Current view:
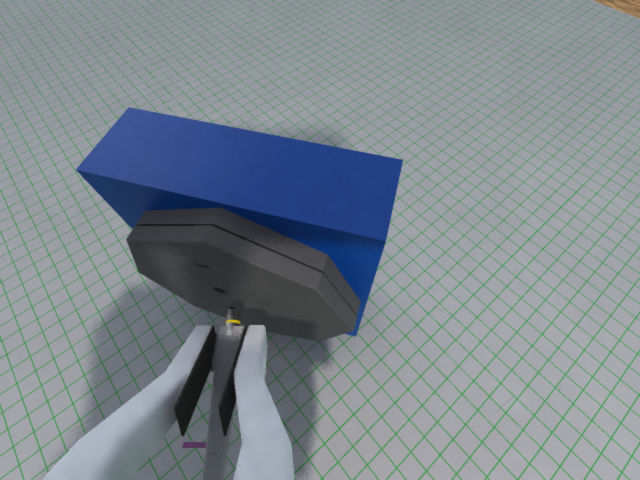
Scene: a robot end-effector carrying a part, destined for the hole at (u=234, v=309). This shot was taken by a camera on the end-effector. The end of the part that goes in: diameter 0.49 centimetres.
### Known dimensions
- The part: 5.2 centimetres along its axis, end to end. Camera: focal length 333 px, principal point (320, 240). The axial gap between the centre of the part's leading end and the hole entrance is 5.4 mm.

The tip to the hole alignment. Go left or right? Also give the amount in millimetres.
0 mm
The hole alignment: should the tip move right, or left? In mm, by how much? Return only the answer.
0 mm
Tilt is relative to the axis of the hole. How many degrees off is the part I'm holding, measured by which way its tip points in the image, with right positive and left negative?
-15.2°
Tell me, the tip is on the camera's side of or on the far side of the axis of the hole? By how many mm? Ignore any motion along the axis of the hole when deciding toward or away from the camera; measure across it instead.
22 mm to the camera's side
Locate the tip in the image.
(234, 310)
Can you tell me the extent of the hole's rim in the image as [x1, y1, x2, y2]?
[228, 306, 240, 311]
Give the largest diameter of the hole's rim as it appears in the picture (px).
13
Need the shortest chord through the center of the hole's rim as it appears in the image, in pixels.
3
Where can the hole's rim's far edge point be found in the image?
(233, 310)
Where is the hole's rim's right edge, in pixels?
(240, 311)
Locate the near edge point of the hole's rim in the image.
(234, 307)
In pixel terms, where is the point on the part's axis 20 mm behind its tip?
(226, 372)
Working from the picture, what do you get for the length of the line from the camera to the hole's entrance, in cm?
14.4 cm
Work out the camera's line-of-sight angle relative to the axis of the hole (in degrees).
77.1
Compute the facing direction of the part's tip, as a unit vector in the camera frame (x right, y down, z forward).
[0.00, -0.87, 0.49]
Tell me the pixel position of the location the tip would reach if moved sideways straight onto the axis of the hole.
(228, 321)
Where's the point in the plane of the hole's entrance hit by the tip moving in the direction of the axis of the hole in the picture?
(240, 296)
